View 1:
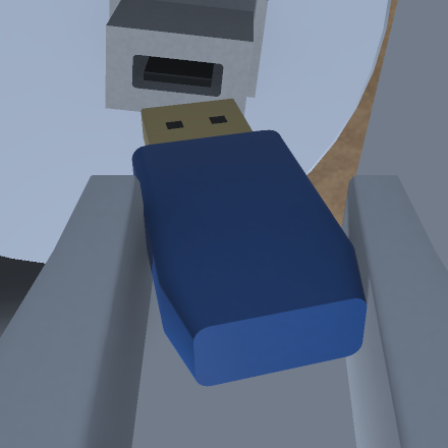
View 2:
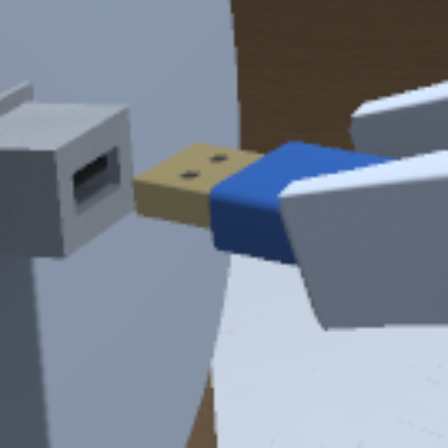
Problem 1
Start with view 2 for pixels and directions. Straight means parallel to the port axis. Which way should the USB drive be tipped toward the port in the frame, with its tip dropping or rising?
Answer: dropping
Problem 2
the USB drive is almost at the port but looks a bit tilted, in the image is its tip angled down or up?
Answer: its tip is angled up.
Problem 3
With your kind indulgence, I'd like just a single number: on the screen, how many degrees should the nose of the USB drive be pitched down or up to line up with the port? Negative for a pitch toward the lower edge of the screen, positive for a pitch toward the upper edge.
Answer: -7°
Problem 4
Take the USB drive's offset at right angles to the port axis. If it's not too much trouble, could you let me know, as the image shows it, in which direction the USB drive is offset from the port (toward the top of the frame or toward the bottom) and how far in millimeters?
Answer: Toward the top of the frame, 0.6 mm
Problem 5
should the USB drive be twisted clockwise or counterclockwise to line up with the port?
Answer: clockwise
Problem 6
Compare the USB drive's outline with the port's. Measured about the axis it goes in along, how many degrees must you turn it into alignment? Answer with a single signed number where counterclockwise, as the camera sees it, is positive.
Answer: -7 degrees
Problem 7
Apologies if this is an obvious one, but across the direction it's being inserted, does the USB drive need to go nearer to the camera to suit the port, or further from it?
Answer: further
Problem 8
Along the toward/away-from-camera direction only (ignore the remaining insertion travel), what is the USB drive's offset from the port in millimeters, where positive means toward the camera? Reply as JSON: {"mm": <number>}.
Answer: {"mm": 2.8}
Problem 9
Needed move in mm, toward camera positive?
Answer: -2.8 mm
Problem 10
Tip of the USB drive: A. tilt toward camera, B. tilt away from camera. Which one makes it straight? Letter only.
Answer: A
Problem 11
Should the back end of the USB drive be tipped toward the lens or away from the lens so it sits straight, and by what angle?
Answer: Away from the lens, 14°
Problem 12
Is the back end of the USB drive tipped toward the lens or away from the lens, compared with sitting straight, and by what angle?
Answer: Toward the lens, 14°
